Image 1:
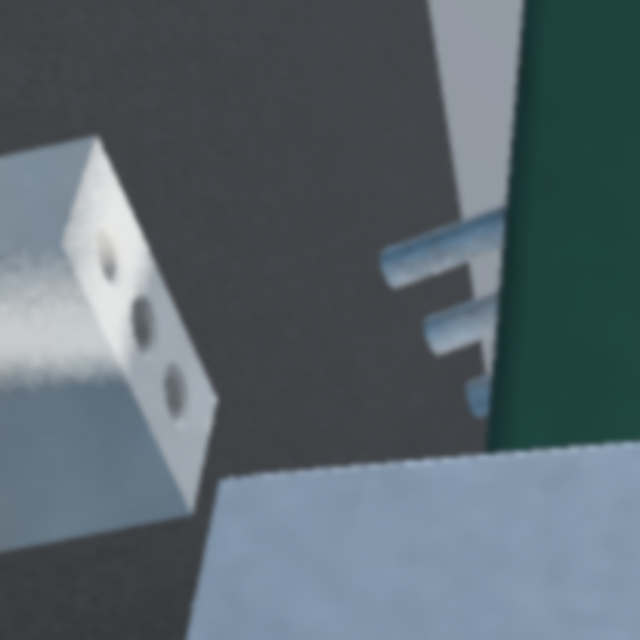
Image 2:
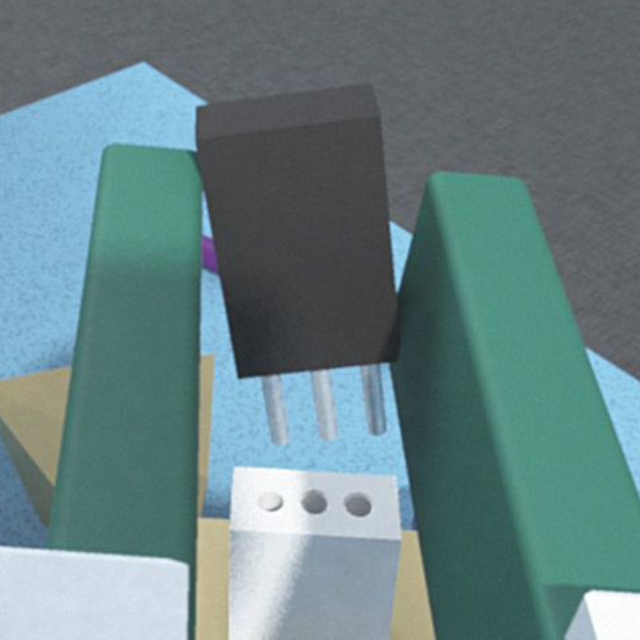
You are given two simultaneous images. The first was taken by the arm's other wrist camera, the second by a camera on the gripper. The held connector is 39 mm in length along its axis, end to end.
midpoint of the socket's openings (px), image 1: (144, 326)
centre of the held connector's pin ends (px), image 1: (432, 336)
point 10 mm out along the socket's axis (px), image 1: (322, 289)
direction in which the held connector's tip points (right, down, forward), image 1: [-0.92, 0.36, 0.15]
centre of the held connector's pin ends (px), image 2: (328, 434)
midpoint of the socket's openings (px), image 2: (314, 502)
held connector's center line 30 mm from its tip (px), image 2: (295, 192)
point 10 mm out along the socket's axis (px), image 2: (318, 441)
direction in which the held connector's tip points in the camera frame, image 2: [0.16, 0.87, 0.47]
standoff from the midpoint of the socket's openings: 16 mm
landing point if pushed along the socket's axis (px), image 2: (321, 536)
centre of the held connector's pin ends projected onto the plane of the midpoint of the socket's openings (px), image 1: (133, 396)
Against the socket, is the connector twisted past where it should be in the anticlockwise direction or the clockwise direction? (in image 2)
anticlockwise
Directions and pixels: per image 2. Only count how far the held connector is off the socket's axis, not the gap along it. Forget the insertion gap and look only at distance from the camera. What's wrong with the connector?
Too close to the camera.
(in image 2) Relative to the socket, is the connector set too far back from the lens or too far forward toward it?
Too far forward toward the lens, 5 mm.
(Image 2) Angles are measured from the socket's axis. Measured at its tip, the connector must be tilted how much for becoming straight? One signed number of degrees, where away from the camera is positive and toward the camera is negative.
+2°
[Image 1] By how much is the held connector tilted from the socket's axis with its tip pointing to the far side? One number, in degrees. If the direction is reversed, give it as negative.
3
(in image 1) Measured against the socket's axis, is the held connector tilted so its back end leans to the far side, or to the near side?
near side
